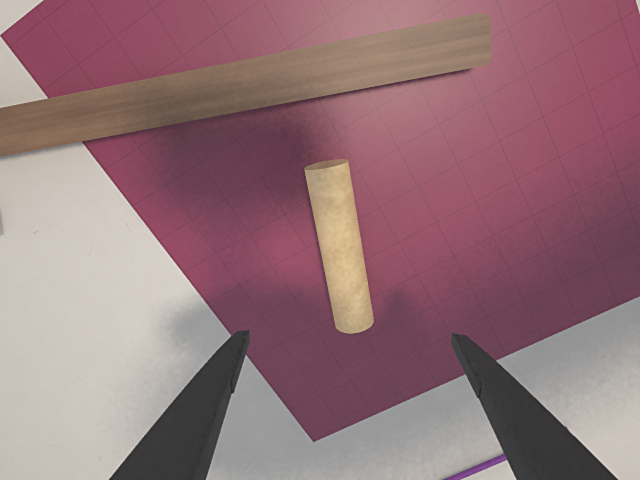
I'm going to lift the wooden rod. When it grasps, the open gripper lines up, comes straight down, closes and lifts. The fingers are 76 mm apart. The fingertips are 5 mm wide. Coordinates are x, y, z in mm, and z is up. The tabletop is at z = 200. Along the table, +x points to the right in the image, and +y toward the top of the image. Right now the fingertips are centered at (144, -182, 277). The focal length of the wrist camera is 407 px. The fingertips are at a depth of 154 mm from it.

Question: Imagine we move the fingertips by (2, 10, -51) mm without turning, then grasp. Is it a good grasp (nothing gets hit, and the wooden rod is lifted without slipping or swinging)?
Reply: No

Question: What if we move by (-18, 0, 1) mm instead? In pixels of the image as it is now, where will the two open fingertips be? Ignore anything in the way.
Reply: (201, 336) and (403, 340)

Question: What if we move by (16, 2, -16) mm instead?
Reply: (296, 308) and (480, 311)
